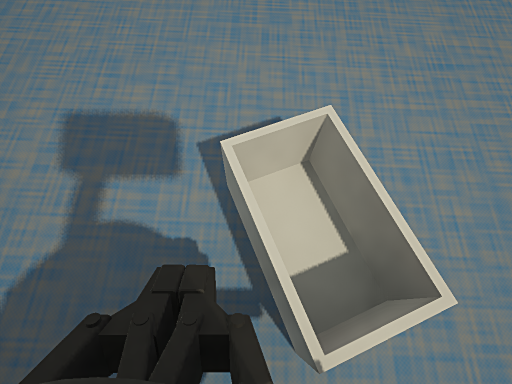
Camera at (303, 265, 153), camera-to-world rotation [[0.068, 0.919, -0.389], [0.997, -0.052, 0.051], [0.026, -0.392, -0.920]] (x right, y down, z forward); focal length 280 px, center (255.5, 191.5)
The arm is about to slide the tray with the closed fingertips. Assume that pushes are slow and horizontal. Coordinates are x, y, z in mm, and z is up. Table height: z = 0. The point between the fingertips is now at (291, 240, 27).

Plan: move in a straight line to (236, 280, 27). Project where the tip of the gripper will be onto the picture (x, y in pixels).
(270, 165)

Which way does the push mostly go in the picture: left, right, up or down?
up

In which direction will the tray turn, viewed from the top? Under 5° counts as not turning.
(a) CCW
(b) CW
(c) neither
b
